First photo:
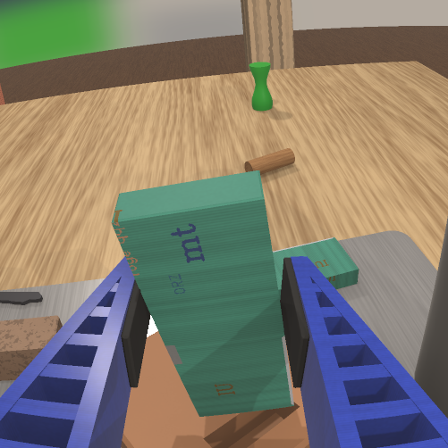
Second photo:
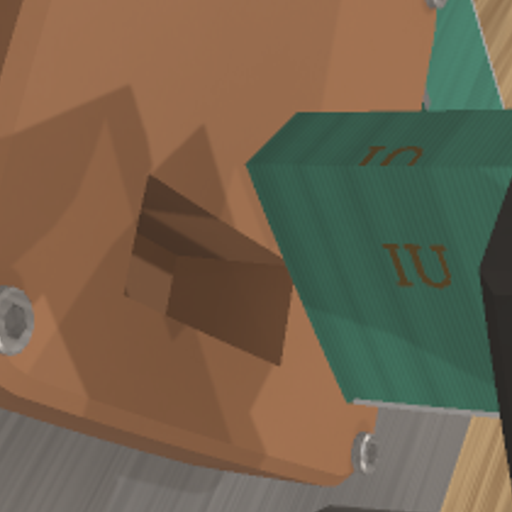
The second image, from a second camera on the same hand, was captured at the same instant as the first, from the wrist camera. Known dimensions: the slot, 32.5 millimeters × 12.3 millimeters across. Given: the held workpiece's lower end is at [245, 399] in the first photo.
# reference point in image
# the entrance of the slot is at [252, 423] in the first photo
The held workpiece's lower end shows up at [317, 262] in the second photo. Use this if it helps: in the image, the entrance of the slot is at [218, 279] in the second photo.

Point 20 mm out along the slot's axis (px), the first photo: [250, 390]
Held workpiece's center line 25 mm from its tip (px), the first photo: [233, 358]
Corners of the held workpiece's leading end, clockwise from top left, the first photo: [199, 391], [290, 380], [294, 406], [199, 417]
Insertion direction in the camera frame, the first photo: [0.09, 0.88, 0.47]
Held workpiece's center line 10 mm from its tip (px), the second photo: [397, 266]
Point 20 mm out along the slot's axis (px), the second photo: [384, 294]
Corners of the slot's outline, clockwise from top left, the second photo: [148, 173], [296, 266], [280, 367], [123, 295]
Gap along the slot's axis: 12 mm
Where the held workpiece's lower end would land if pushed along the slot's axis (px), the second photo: [224, 254]
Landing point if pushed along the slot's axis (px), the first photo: [247, 417]
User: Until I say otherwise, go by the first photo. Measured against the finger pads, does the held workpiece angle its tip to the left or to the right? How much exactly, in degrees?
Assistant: 11° right
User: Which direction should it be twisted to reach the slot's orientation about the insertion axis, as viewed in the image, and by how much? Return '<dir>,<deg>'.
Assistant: counterclockwise,38
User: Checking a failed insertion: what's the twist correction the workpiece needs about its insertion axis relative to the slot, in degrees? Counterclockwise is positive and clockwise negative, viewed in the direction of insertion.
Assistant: 38°
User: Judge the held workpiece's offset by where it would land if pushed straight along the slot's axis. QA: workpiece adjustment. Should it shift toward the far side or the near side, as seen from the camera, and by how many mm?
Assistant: Near side, 2 mm
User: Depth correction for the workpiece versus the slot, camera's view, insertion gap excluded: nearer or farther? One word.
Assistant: nearer
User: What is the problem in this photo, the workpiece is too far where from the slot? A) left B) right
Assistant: A
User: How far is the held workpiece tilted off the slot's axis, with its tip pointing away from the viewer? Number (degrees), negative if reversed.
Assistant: 5
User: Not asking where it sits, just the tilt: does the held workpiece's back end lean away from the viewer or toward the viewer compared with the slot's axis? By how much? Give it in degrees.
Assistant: 5° toward
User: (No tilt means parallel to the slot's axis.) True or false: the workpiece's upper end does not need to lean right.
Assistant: false
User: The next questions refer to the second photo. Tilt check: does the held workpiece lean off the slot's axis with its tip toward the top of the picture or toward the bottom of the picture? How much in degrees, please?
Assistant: 1° down
